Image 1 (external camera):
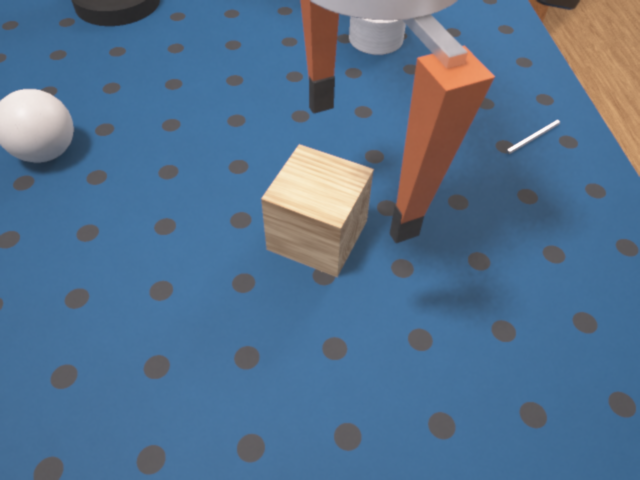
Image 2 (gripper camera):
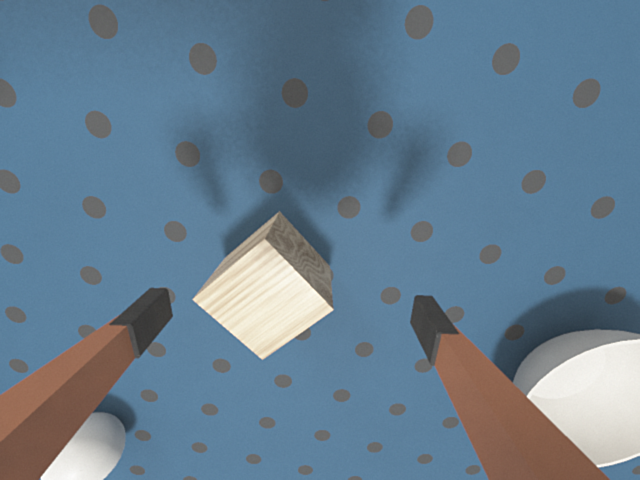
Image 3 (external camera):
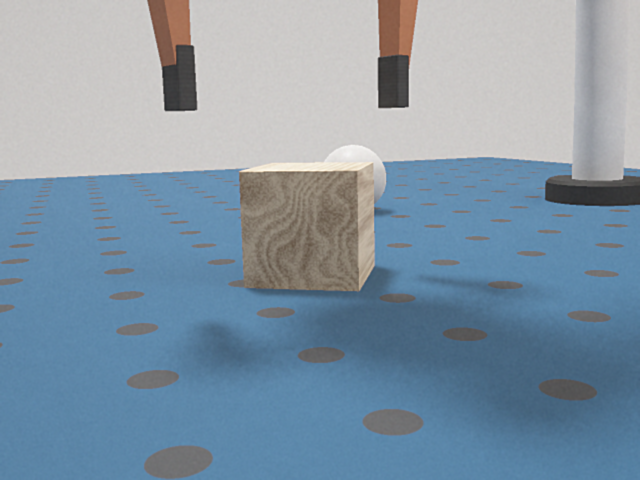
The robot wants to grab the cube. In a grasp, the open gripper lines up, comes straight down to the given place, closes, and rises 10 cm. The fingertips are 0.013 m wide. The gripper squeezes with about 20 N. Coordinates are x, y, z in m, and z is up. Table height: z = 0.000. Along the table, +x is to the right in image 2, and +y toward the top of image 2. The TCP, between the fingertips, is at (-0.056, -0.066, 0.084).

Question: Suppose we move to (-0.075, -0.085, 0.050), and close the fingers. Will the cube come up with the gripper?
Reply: Yes
